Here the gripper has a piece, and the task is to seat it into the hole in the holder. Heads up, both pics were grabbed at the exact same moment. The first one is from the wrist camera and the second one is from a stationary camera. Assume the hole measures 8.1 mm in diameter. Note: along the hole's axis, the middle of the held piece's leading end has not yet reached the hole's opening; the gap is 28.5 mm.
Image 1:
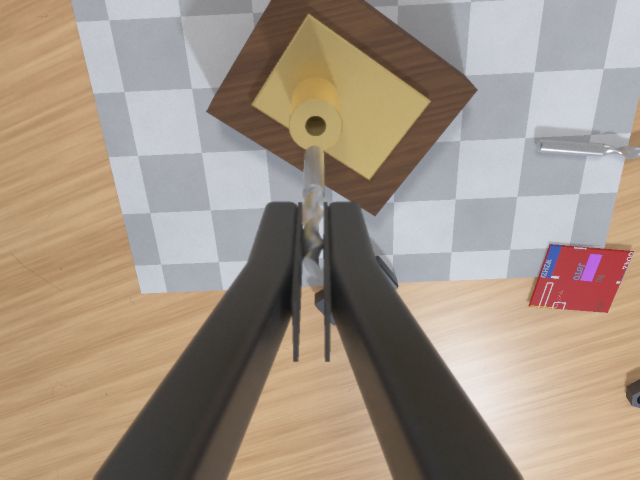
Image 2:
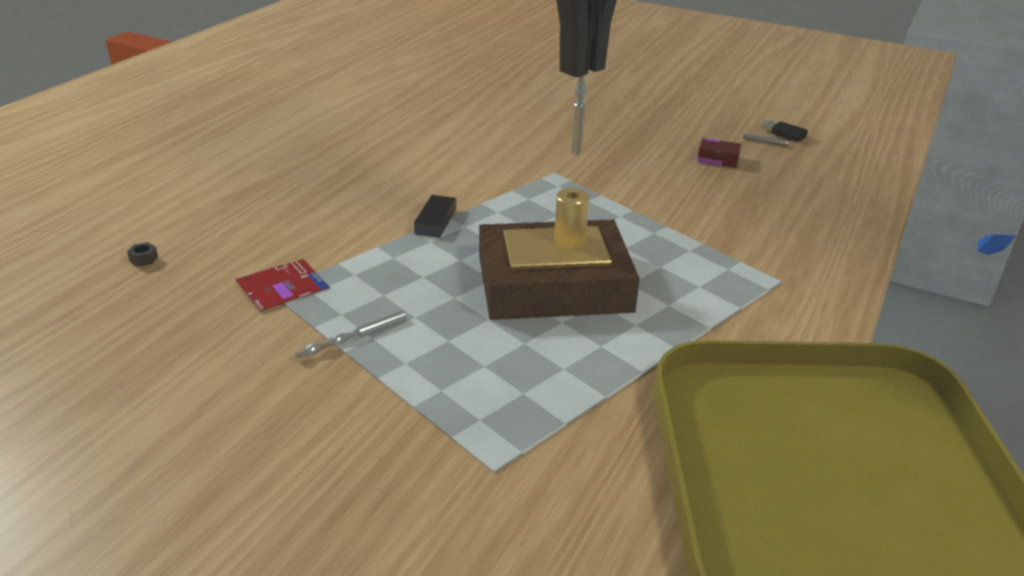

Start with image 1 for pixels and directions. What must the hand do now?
It's lined up and straight, so slide it straight in.
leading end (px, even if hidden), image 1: (314, 154)
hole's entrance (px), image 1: (315, 126)
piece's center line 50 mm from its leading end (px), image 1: (313, 223)
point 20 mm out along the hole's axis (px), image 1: (315, 144)
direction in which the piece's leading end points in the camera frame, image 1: [0.00, -0.50, 0.87]
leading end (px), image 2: (575, 153)
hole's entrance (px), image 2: (572, 195)
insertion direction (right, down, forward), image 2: [-0.02, 0.83, 0.56]
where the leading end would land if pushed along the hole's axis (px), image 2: (573, 194)
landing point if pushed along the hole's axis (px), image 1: (314, 126)
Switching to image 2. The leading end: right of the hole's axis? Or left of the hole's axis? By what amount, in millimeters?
0 mm
